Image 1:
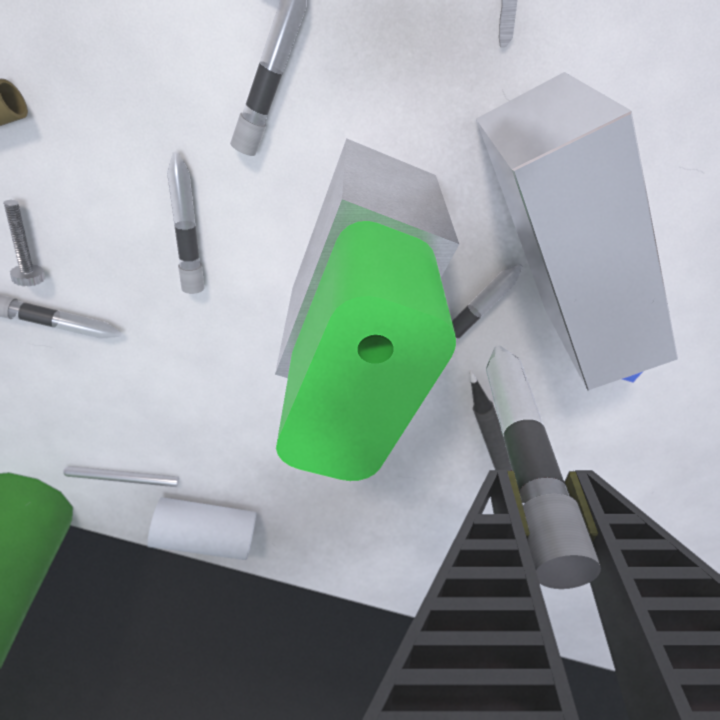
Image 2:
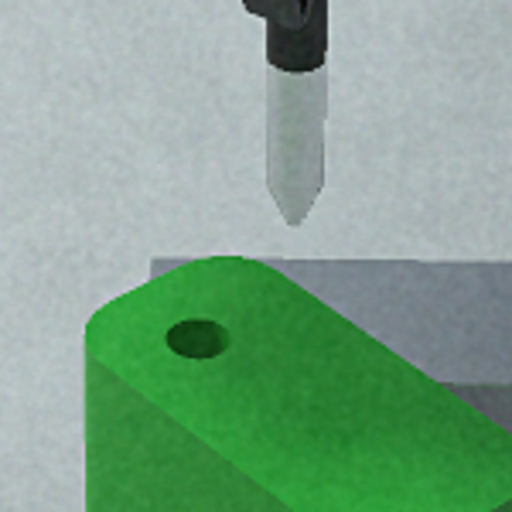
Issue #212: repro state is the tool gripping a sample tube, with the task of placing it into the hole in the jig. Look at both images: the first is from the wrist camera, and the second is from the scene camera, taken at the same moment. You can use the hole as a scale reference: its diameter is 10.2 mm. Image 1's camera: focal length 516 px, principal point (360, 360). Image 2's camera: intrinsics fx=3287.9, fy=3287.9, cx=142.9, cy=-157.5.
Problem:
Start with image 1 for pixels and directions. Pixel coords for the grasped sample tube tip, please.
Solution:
(498, 348)
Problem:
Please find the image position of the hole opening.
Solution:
(375, 349)
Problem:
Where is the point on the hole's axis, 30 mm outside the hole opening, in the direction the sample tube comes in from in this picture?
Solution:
(378, 426)
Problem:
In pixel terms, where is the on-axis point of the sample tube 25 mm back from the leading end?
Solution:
(517, 410)
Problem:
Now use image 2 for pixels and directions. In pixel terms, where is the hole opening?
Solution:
(198, 338)
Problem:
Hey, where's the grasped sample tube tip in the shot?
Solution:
(294, 222)
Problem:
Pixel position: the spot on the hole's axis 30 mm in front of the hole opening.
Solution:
(201, 179)
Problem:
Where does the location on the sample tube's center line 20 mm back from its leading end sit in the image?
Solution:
(295, 122)
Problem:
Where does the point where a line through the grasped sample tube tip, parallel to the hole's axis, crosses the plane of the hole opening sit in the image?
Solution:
(294, 223)
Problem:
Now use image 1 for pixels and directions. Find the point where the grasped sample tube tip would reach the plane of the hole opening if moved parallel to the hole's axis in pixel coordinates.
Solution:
(497, 348)
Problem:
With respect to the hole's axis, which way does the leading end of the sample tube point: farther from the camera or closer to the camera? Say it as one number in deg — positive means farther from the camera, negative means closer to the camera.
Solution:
0.7
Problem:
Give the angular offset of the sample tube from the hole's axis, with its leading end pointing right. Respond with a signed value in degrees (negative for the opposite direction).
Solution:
1.4
